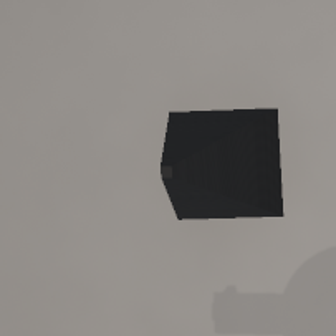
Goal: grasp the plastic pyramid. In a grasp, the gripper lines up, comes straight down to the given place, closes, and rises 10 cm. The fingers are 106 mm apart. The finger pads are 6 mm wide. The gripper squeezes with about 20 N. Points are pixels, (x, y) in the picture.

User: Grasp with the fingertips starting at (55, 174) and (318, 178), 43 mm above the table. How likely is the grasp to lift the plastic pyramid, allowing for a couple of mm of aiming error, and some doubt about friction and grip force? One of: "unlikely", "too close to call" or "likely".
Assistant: likely
